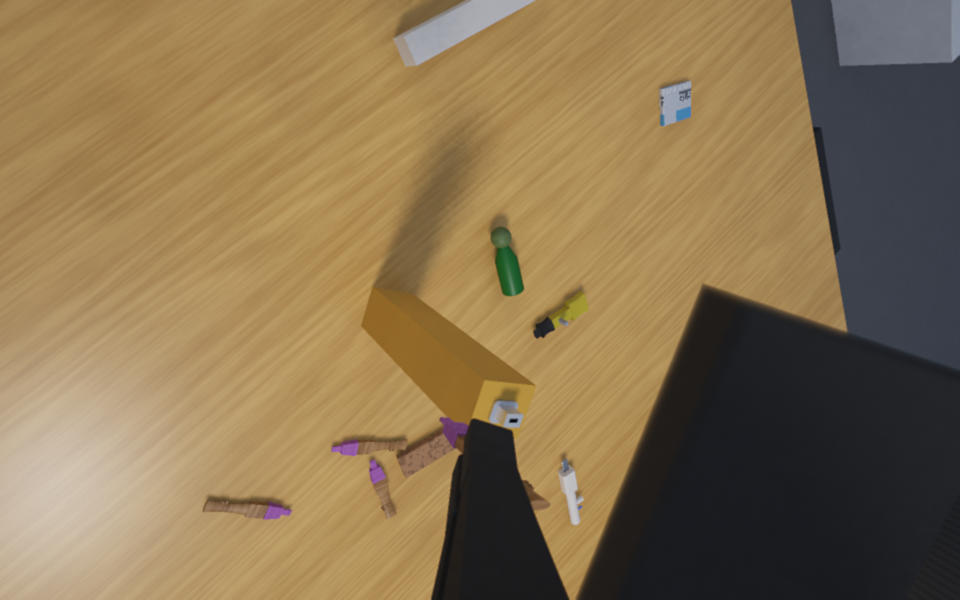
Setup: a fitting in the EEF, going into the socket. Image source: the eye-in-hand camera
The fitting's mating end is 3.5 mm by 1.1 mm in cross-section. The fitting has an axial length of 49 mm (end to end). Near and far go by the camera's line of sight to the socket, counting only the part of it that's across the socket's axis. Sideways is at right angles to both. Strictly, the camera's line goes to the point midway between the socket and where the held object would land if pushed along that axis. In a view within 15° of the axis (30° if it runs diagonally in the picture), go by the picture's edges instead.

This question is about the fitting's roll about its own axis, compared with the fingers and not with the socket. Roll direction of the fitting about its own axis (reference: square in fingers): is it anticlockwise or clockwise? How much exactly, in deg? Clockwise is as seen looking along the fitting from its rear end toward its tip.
Hard to tell from this view: somewhere between 25° clockwise and 12° anticlockwise. A closer look or another angle would help.
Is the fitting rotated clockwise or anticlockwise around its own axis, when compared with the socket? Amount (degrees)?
Hard to tell from this view: probably between 14° clockwise and 22° anticlockwise. I'd look again from closer, or from another side.
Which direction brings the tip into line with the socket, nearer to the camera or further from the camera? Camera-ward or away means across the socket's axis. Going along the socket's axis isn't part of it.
Further
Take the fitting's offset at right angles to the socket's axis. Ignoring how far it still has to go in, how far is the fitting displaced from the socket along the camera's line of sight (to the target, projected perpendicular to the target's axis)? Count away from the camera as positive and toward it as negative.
-44.7 mm
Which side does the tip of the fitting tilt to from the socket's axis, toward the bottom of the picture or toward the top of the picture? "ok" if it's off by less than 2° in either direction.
Down
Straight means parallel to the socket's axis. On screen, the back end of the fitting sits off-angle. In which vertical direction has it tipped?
Up
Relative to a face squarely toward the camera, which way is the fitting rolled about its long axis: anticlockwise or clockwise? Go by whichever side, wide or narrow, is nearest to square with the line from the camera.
Anticlockwise
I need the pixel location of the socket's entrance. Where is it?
(513, 420)
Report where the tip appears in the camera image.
(444, 418)
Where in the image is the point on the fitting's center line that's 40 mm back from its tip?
(516, 485)
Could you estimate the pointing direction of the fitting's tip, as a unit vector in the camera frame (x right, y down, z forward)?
[-0.51, -0.25, 0.82]
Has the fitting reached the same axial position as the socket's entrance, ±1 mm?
No
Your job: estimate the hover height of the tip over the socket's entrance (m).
0.0209 m
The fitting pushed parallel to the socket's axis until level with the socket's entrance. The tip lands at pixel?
(416, 389)
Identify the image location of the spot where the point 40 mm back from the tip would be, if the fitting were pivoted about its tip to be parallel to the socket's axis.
(514, 494)
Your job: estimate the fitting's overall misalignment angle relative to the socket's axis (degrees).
4°
